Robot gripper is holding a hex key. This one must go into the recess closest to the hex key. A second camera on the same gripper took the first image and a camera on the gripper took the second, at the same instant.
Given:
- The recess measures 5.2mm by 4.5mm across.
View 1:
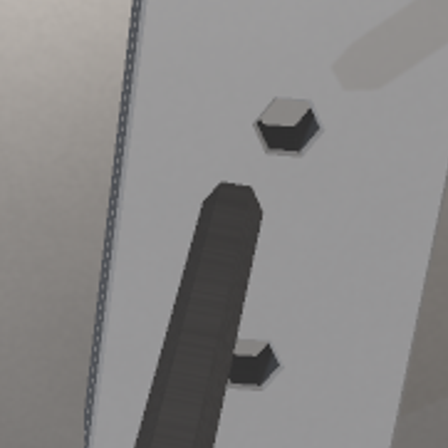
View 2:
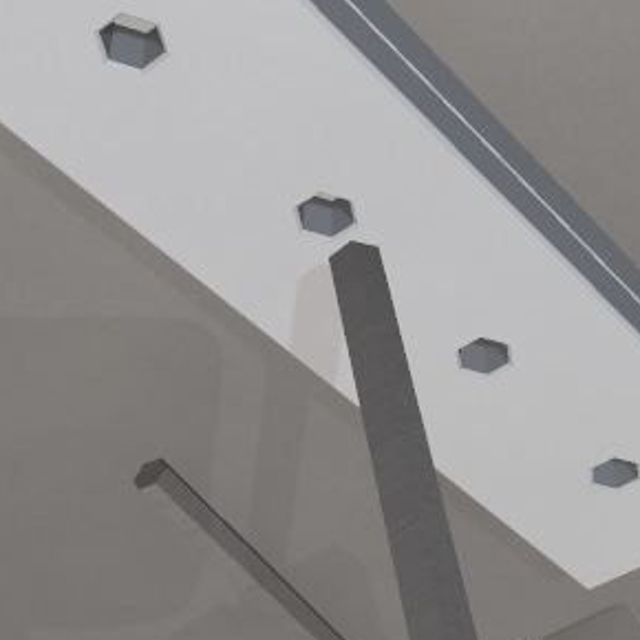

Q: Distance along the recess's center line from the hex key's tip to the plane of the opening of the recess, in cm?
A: 1.0 cm
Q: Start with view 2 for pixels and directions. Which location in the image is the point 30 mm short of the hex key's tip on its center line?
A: (418, 530)
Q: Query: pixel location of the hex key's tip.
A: (355, 261)
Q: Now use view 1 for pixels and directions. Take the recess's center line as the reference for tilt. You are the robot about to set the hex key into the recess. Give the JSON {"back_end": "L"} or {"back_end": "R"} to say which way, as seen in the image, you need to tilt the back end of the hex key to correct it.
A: {"back_end": "R"}
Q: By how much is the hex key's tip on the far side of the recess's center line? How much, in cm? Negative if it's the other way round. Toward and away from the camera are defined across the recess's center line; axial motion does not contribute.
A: 0.0
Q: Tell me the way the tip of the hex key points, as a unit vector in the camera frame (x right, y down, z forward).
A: [0.18, -0.41, 0.89]
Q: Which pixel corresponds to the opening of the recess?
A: (288, 127)
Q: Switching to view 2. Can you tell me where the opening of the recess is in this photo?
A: (326, 217)
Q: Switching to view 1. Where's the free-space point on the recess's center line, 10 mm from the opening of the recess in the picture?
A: (302, 184)
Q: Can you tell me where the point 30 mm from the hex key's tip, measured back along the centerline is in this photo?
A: (179, 427)
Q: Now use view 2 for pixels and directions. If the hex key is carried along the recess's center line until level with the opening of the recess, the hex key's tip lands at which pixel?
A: (356, 174)
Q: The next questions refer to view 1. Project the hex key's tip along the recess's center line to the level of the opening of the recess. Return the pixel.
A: (223, 144)
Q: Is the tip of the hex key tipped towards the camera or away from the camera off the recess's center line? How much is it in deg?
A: away, 3.0 deg
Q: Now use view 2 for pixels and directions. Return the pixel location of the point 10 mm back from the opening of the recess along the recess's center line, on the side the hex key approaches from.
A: (324, 300)
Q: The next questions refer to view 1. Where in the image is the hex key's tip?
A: (233, 205)
